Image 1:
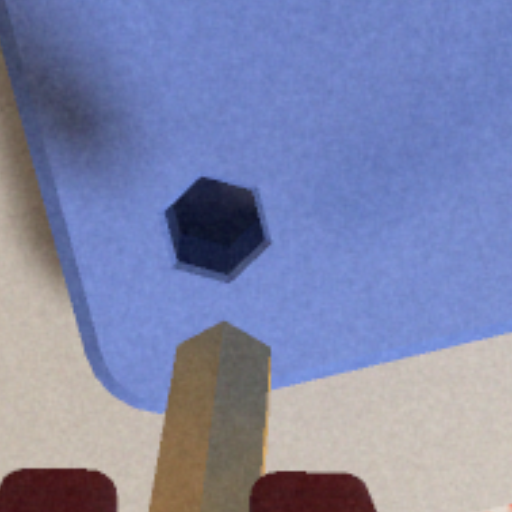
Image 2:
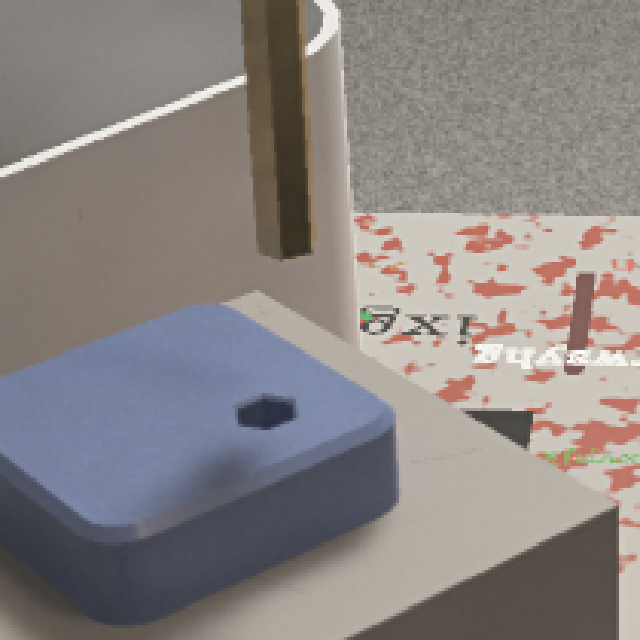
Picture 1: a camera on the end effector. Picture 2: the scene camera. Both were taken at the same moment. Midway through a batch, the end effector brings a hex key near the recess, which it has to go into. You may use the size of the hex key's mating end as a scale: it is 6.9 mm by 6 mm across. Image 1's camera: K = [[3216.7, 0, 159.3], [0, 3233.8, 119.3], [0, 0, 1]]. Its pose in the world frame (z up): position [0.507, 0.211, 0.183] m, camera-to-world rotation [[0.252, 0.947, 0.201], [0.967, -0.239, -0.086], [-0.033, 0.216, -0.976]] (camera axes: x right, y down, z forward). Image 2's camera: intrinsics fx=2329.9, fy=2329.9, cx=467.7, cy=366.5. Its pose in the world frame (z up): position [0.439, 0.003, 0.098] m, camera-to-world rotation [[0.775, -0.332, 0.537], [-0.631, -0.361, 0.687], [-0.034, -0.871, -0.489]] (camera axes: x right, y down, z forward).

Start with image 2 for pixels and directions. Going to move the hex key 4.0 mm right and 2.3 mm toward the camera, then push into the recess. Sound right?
No. That move goes the wrong way. Turn the hex key 15° counterclockwise, as seen from its tail end. Move the hex key 4.0 mm left and 2.3 mm toward the camera. Then slide it straight in.
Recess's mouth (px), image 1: (214, 227)
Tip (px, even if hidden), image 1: (223, 370)
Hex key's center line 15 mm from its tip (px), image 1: (214, 447)
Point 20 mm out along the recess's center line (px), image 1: (209, 306)
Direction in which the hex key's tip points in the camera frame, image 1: [0.06, -0.23, 0.97]
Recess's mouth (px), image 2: (264, 411)
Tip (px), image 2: (287, 248)
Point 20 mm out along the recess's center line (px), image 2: (250, 251)
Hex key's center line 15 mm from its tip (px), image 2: (279, 122)
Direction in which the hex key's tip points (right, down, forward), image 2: [0.02, 0.86, 0.50]
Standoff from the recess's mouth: 18.8 mm
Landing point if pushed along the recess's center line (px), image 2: (299, 398)
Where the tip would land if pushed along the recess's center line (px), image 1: (227, 290)
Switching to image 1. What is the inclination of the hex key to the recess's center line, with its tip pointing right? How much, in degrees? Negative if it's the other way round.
1
